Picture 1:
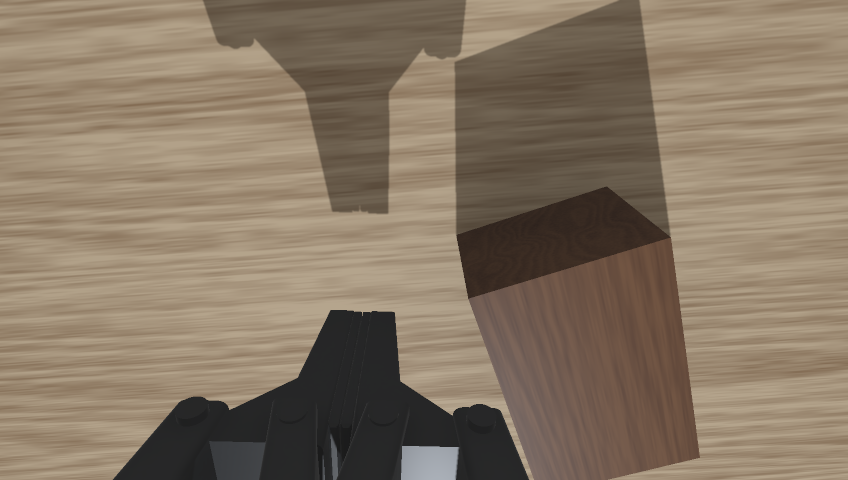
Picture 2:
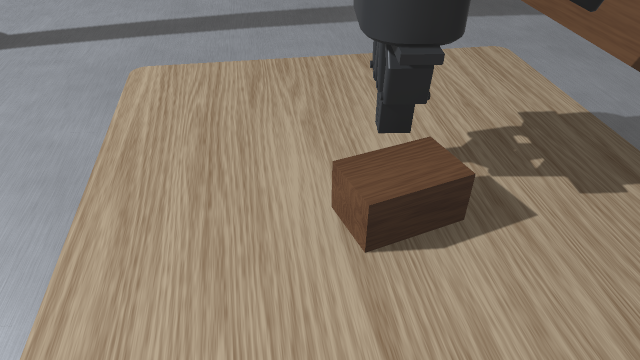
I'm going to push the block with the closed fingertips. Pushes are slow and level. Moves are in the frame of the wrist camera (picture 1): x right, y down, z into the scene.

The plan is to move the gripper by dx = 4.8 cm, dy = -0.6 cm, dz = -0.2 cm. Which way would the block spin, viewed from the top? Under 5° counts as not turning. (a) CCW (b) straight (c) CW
c

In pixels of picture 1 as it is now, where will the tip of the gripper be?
(576, 322)

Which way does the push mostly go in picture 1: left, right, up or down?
right

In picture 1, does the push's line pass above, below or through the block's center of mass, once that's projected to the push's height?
Above it

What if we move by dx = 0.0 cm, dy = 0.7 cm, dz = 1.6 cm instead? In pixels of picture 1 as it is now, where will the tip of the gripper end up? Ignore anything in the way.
(371, 359)

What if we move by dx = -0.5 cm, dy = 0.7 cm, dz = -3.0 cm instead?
(310, 434)

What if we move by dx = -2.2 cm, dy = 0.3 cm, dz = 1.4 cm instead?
(285, 347)
